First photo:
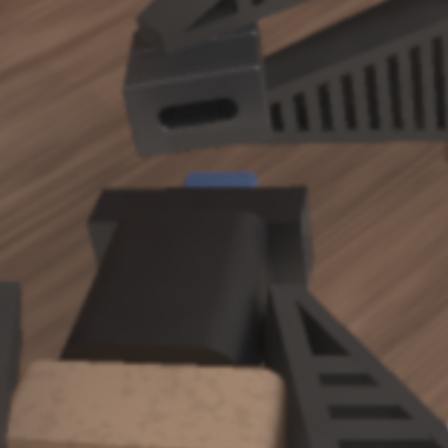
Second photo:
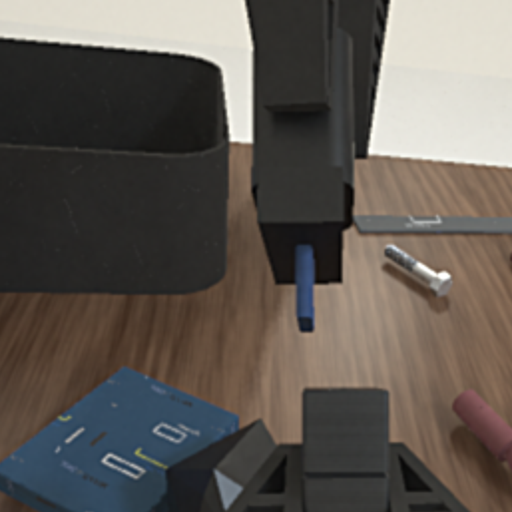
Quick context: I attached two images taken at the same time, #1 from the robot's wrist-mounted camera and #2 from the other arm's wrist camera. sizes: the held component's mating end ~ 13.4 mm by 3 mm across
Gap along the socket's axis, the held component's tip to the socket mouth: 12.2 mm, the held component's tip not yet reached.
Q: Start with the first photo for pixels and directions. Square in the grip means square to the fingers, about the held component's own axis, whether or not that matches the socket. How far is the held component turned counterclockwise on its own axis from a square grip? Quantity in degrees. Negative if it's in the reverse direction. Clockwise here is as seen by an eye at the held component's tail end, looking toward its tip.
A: 12

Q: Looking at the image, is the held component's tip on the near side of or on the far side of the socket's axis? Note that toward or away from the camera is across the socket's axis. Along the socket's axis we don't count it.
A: Far side

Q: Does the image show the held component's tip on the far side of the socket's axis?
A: Yes

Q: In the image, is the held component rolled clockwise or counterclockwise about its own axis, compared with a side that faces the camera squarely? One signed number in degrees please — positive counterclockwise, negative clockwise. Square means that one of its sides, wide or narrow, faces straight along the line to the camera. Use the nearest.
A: 22

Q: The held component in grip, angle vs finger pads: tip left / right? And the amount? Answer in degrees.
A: 15 degrees right

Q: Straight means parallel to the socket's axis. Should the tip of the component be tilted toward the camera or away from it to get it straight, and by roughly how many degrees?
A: Away from the camera, 2°

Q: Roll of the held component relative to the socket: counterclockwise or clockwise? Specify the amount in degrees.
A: 2 degrees clockwise

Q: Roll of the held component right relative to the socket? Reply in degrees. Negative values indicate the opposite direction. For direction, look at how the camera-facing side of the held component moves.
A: 2

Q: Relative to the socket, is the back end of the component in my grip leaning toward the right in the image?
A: No

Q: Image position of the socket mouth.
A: (197, 114)

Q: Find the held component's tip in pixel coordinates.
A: (221, 178)

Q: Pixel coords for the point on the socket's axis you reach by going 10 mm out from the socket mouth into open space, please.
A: (196, 141)

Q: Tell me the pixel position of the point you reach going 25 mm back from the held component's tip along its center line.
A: (195, 265)

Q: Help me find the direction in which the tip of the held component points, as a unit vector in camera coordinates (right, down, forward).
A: [0.22, -0.56, 0.80]

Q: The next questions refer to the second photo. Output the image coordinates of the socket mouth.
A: (342, 388)

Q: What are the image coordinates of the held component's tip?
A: (305, 325)

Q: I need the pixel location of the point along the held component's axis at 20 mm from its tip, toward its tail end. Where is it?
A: (305, 225)

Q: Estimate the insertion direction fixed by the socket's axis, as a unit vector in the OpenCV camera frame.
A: [0.00, 1.00, 0.02]

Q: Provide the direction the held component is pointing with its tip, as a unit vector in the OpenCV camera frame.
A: [0.01, 0.99, -0.16]

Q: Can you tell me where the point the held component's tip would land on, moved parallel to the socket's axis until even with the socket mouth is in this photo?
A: (305, 389)

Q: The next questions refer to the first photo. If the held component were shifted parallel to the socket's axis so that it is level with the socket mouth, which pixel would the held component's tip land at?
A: (221, 144)

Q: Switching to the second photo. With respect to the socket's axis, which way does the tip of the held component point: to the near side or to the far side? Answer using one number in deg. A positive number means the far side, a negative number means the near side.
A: -10

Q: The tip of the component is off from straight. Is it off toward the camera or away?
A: toward

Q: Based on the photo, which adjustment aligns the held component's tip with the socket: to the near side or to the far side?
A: Far side

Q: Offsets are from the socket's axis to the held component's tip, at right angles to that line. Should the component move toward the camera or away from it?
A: away
